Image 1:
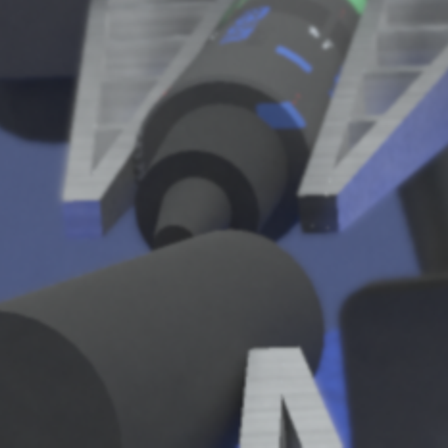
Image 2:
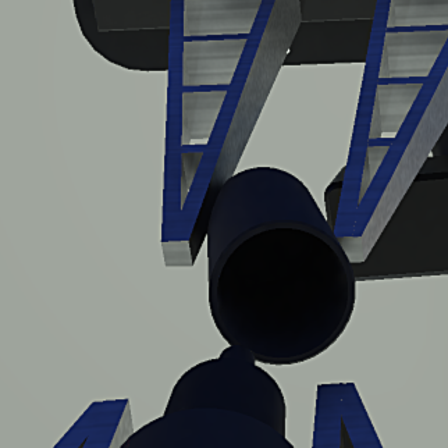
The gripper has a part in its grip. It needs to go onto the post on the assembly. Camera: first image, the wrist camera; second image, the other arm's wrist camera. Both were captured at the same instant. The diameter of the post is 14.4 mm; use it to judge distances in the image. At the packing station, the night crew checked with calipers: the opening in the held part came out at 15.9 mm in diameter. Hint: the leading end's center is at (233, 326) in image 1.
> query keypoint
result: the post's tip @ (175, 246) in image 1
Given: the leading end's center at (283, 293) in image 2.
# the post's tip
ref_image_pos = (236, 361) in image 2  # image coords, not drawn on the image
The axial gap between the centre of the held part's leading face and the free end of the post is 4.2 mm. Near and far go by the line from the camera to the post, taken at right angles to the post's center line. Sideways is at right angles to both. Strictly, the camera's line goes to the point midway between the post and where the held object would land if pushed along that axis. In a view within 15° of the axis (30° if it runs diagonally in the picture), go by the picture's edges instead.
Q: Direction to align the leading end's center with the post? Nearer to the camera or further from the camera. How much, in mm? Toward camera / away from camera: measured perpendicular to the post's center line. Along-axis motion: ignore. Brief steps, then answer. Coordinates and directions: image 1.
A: Image 1: leading end at (233, 326), post at (175, 246)
Image 2: leading end at (283, 293), post at (236, 361)
Let g be the gap along the axis, d the offset away from image 1's camera, and s the offset to the right in image 1
s ≈ 8.3 mm
In image 1 it looks 3.4 mm out along the axis: 0.37 g + 0.92 d - 0.06 s = 3.4
In image 2 it looks 3.9 mm across the axis (right is positive): -0.73 d + 0.68 s = 3.9
Solving: g = 4.6 mm, d = 2.4 mm
Answer: Nearer, 2.4 mm
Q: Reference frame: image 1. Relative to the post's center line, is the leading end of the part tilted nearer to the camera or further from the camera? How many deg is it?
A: Further, 6°
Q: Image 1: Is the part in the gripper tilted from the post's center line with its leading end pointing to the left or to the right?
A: Right
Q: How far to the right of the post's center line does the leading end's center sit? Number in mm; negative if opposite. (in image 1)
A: 8.3
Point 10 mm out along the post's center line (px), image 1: (152, 283)
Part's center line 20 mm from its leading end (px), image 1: (154, 367)
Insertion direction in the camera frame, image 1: [0.15, -0.14, 0.98]
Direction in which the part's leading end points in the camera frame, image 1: [0.30, 0.06, 0.95]
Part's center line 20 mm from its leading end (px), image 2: (273, 258)
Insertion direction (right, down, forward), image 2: [0.01, 0.27, -0.96]
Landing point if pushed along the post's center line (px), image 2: (280, 308)
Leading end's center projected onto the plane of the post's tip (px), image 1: (240, 310)
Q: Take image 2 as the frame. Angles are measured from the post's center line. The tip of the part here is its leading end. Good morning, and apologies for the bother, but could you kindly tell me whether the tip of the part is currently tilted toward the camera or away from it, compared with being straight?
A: Toward
